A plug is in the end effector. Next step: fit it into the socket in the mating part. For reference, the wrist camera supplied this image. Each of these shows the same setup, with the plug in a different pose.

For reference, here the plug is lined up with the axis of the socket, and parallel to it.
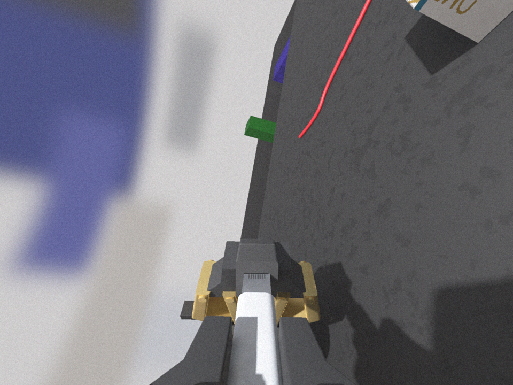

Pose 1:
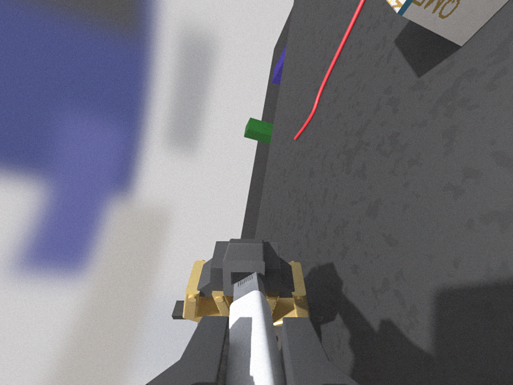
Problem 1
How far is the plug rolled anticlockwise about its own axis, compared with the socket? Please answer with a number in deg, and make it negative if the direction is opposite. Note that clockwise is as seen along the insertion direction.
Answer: +30.3
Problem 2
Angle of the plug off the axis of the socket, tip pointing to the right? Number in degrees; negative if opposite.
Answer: -4.8
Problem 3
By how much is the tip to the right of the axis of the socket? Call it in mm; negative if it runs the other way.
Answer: +2.5
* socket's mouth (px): [243, 278]
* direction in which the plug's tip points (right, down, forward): [-0.09, -0.18, 0.98]

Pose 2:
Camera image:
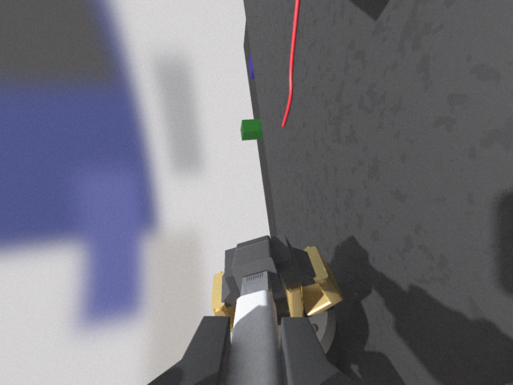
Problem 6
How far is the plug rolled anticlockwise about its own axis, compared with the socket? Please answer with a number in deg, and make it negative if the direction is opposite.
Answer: 0.0
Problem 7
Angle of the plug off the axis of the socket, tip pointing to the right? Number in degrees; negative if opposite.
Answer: +0.1
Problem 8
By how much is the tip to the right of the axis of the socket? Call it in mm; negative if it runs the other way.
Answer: 0.0
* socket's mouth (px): [257, 279]
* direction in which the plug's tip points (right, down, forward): [0.00, -0.23, 0.97]

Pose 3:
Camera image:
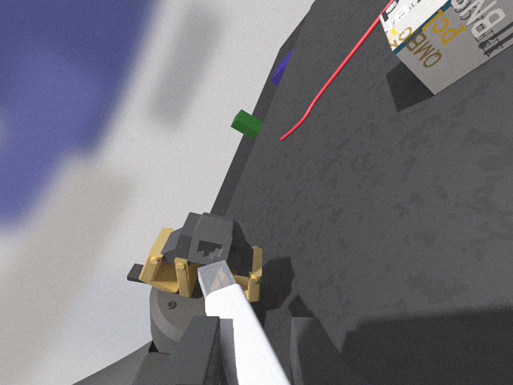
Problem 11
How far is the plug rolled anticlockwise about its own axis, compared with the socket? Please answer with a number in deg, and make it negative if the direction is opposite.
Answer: +14.2
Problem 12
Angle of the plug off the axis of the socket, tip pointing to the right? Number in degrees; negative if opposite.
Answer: -26.9
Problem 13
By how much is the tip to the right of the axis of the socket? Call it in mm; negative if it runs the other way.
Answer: +3.3
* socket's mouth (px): [209, 248]
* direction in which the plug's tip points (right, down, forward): [-0.46, -0.43, 0.77]

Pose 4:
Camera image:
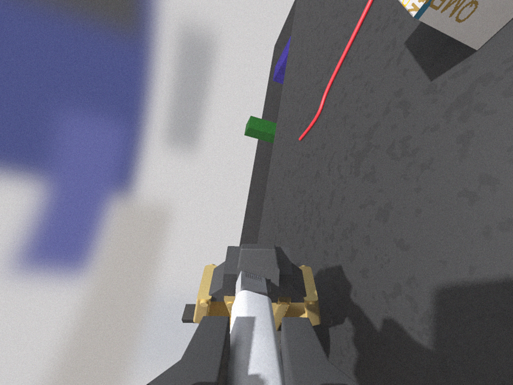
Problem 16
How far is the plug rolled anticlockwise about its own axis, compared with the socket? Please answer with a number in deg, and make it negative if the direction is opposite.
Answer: -20.5
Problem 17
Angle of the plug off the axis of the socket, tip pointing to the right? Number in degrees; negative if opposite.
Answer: -3.9
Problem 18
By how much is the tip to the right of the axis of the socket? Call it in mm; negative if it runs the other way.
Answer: -3.5
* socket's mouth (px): [257, 285]
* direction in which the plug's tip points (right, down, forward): [-0.07, -0.23, 0.97]

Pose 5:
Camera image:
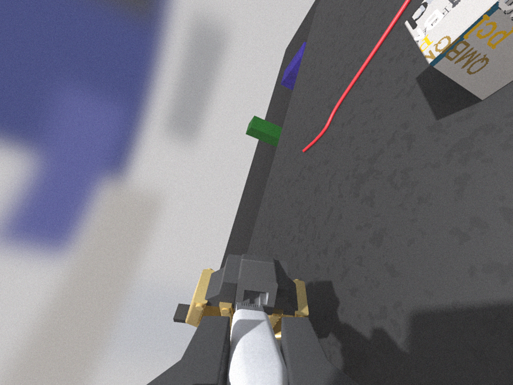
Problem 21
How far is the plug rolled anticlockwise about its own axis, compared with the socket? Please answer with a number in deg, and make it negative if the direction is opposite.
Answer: -1.2
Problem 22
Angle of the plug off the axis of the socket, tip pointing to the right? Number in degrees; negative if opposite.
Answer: -4.3
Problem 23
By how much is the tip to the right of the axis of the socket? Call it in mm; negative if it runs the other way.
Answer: -3.1
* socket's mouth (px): [255, 297]
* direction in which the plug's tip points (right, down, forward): [-0.09, 0.18, 0.98]

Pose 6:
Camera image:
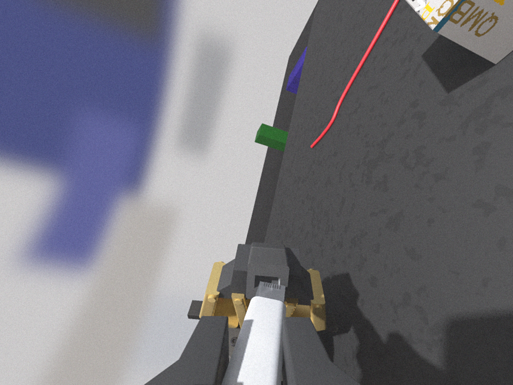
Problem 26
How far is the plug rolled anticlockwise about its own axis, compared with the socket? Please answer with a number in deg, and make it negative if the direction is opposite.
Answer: -1.9
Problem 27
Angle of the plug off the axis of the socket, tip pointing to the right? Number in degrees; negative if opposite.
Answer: +7.2
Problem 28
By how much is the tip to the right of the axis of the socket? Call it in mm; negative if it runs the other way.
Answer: +2.2
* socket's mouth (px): [267, 282]
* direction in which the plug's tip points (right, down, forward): [0.17, -0.09, 0.98]

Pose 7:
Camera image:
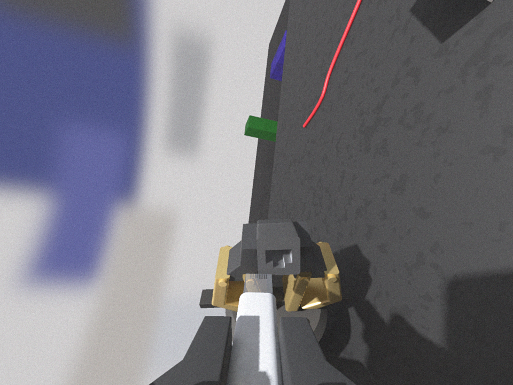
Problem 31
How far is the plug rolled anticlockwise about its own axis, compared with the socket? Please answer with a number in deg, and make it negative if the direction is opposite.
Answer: -3.5
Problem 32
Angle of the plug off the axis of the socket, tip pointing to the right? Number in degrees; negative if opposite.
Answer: +1.2
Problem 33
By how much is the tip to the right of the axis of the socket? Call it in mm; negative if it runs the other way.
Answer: -9.8
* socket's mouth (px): [278, 256]
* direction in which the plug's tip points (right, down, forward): [0.02, -0.23, 0.97]
